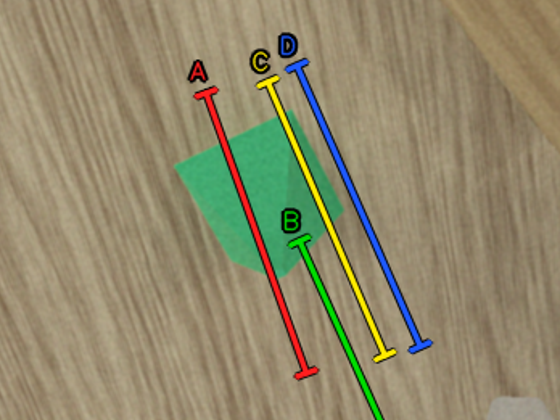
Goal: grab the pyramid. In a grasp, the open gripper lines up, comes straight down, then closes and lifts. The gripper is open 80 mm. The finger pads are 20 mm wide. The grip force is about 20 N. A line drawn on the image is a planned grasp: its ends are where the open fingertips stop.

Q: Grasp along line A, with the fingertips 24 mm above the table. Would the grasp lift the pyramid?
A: Yes.
